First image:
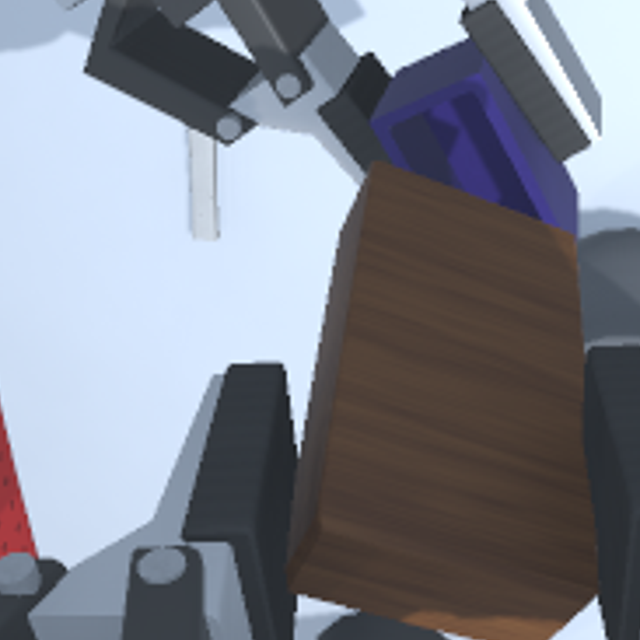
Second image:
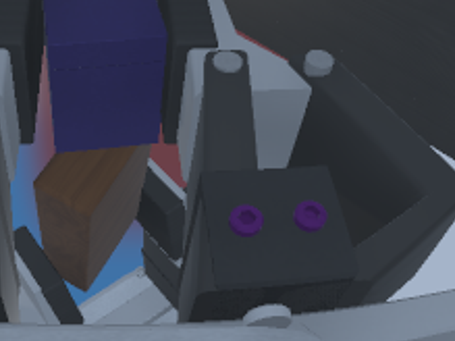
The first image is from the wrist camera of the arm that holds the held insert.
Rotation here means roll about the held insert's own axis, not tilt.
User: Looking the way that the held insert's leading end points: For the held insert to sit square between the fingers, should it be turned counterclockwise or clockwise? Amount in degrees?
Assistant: Counterclockwise, 24.9°
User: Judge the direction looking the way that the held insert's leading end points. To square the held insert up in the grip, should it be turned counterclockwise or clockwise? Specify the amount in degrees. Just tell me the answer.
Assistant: Counterclockwise, 24.9°
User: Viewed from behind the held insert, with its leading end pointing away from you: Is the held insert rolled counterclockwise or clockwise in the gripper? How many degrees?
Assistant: Clockwise, 24.9°
